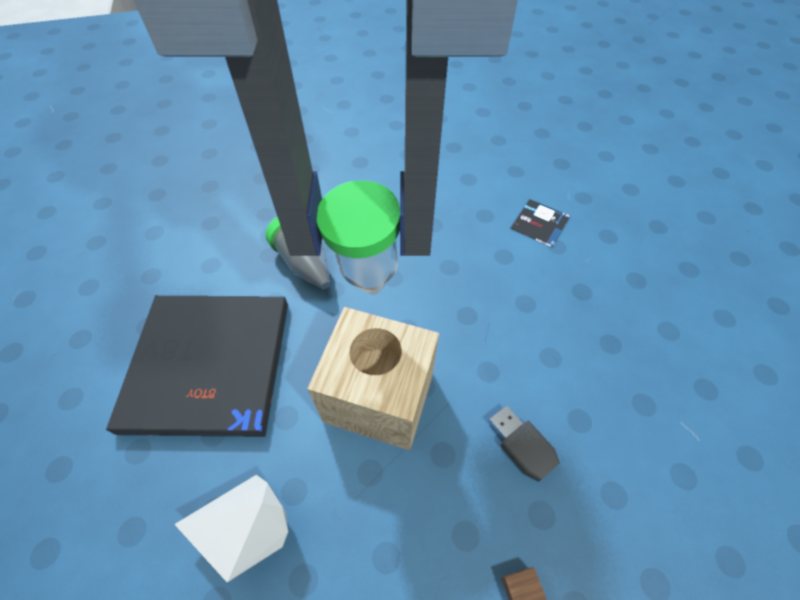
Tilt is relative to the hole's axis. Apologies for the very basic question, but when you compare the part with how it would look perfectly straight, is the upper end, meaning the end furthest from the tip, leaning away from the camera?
No

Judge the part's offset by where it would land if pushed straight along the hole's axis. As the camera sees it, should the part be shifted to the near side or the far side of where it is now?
the near side

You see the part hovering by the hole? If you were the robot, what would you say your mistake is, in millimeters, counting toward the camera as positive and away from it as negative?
-18.3 mm

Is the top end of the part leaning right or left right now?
Left

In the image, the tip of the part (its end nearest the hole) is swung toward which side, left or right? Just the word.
right

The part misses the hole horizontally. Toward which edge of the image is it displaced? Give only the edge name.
right

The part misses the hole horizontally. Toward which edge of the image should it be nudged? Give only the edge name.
left
